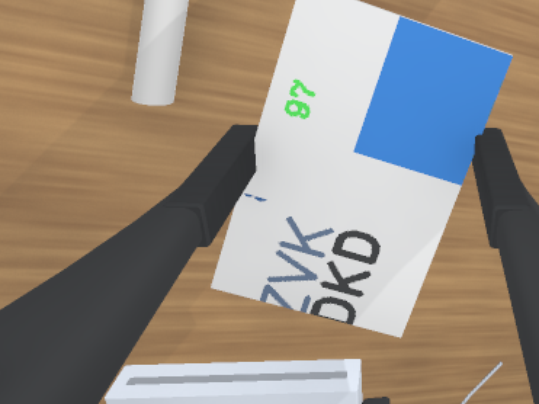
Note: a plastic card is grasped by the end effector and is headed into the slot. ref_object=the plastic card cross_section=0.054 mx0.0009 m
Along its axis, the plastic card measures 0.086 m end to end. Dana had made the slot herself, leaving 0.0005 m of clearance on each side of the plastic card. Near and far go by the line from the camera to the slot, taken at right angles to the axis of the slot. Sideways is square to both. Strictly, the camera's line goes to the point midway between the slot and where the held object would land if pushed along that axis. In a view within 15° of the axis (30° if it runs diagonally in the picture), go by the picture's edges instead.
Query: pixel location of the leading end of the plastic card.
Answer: (308, 312)
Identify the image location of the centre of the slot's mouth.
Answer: (238, 378)
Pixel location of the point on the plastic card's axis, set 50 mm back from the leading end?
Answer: (364, 151)
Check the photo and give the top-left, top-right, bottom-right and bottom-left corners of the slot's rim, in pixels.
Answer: (132, 377), (345, 371), (344, 378), (127, 384)
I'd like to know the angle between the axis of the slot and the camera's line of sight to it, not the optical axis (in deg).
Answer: 38°
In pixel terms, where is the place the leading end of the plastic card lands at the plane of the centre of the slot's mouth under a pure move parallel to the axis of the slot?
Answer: (310, 335)
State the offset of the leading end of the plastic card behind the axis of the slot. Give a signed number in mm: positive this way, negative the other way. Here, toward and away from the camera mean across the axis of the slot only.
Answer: 4
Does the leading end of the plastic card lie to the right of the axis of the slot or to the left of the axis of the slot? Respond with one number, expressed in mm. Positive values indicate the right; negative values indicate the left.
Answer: 19
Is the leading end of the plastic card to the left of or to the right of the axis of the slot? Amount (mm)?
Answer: right, 19 mm
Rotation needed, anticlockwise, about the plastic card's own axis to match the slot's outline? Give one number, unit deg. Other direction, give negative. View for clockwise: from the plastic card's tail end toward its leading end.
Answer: 1
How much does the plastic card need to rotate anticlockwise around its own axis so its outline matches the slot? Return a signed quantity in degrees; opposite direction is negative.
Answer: 1
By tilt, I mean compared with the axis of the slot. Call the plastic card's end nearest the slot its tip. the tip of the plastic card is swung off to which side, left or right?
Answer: left
